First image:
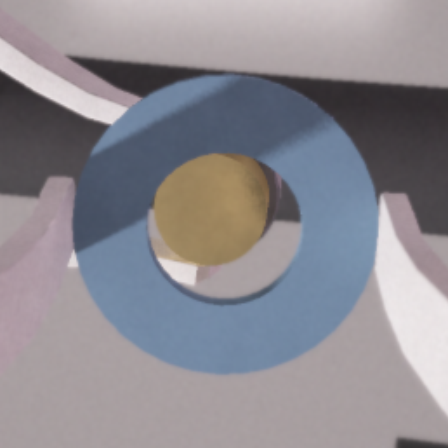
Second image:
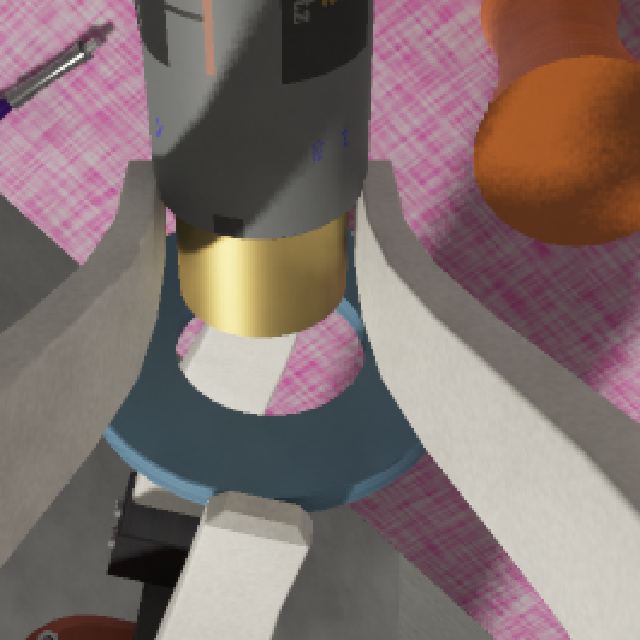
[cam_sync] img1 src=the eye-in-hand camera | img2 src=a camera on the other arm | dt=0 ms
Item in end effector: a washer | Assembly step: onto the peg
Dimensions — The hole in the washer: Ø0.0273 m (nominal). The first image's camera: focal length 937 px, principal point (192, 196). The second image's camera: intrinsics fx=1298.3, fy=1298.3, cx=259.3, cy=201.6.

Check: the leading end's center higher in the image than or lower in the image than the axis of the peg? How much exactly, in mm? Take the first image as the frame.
0 mm
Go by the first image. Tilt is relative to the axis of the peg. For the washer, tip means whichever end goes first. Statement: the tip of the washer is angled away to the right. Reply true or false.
false
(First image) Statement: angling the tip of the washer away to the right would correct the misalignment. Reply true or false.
true
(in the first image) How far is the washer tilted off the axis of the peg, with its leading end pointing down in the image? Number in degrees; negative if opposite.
-3
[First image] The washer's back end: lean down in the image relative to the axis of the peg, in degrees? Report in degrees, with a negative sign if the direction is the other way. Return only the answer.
3
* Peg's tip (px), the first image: (209, 210)
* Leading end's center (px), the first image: (224, 224)
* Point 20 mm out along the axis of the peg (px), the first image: (199, 231)
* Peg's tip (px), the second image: (263, 279)
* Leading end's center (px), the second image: (270, 339)
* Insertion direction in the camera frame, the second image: [-0.02, -0.79, -0.62]
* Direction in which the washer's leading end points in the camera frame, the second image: [0.02, -0.74, -0.67]
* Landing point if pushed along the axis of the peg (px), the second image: (268, 260)
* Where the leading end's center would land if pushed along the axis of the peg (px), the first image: (230, 209)
